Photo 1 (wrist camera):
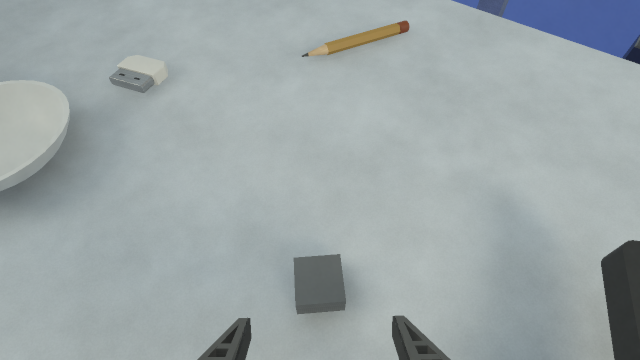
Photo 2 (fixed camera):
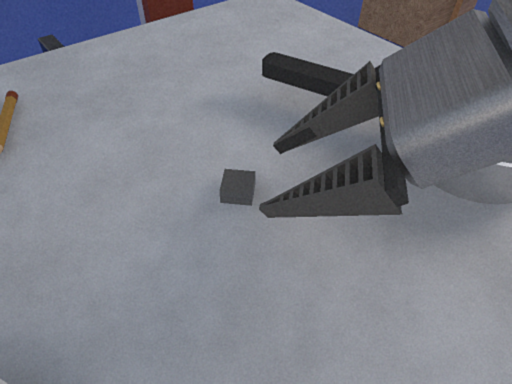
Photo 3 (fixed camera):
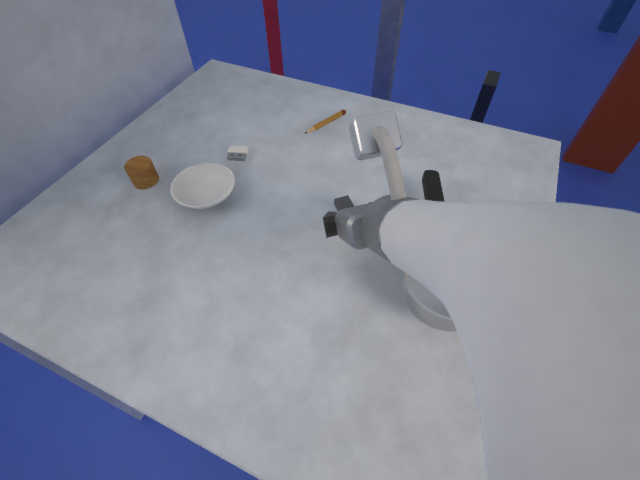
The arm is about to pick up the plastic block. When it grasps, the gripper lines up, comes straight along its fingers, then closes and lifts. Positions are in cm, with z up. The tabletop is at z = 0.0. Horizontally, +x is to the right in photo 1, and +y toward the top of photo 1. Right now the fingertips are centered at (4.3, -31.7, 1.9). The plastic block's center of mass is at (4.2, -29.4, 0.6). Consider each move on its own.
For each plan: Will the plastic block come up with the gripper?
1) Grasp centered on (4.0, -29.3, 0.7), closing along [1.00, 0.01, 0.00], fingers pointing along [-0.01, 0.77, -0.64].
Yes
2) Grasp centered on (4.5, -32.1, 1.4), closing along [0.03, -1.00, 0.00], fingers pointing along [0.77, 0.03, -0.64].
No
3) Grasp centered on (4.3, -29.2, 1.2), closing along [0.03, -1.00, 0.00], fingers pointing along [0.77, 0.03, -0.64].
Yes
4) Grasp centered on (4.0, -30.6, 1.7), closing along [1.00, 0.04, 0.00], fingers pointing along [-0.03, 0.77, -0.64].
No
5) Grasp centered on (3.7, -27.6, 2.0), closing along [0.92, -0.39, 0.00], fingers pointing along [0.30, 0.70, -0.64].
No
